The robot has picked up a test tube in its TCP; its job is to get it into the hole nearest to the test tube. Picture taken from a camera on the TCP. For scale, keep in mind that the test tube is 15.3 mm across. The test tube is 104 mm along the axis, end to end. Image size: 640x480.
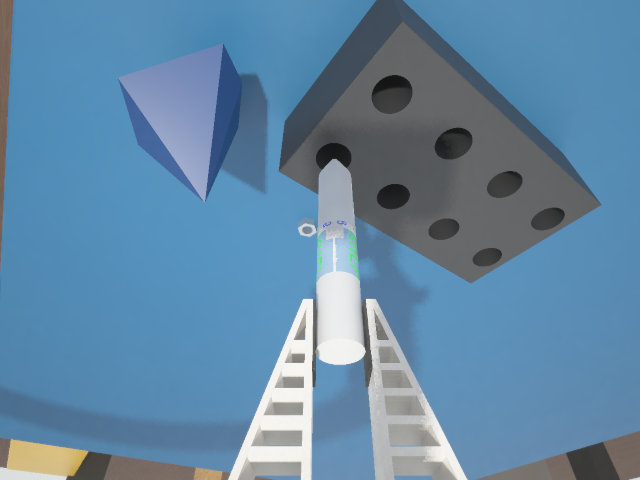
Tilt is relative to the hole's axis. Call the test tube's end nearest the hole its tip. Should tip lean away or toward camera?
toward
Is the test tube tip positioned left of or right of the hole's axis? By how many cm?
0.0 cm
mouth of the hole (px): (333, 158)
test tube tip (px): (334, 162)
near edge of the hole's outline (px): (333, 142)
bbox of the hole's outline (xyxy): [315, 142, 351, 173]
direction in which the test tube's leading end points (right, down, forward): [0.01, -0.70, 0.72]
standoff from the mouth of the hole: 0.6 cm
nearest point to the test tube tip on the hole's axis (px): (333, 166)
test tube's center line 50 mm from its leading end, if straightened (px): (337, 234)
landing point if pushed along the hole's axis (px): (334, 154)
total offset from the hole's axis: 0.2 cm
